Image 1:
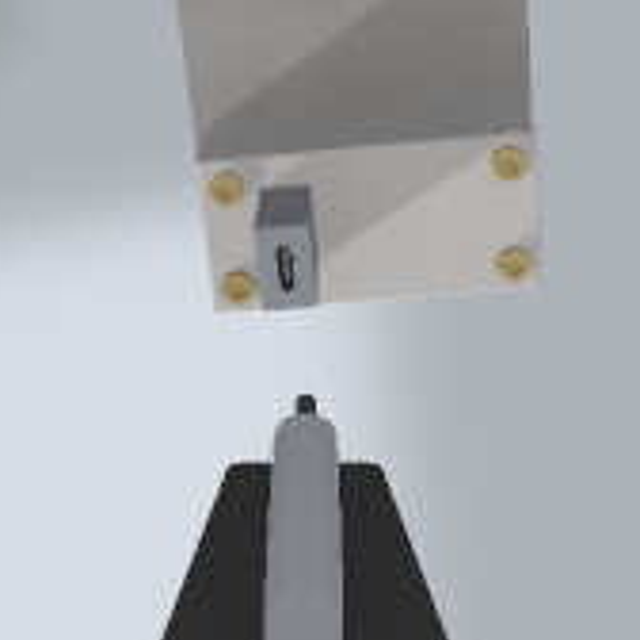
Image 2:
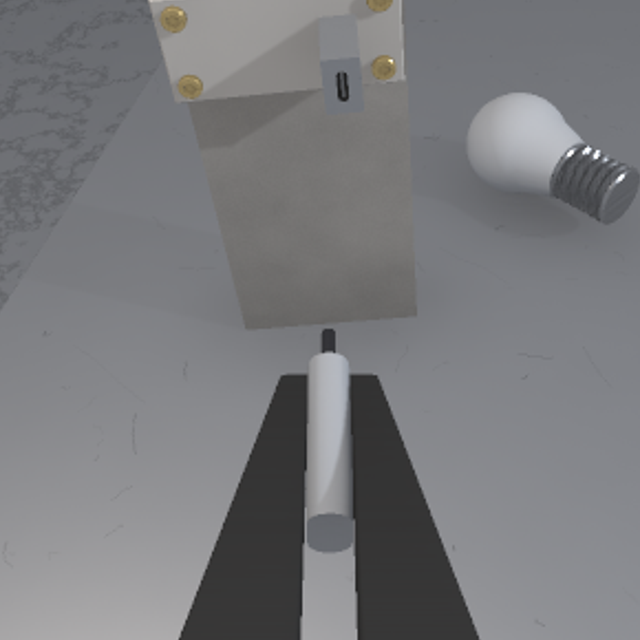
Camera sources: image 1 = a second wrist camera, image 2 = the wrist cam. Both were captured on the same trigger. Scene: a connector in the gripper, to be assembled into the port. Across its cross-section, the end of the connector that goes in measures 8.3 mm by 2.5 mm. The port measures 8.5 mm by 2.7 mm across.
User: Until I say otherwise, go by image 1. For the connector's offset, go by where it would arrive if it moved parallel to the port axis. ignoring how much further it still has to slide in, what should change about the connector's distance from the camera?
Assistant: make it farther

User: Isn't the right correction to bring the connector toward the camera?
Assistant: No

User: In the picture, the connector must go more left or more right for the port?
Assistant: More left

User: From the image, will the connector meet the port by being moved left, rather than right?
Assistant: Yes

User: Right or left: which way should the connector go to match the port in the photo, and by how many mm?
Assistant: Left, 4 mm

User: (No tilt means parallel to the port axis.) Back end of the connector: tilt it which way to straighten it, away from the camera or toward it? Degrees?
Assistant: Toward the camera, 2°

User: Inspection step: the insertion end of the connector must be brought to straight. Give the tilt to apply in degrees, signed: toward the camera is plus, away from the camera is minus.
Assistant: -2°

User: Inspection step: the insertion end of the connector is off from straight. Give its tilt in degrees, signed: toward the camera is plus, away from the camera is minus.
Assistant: 2°
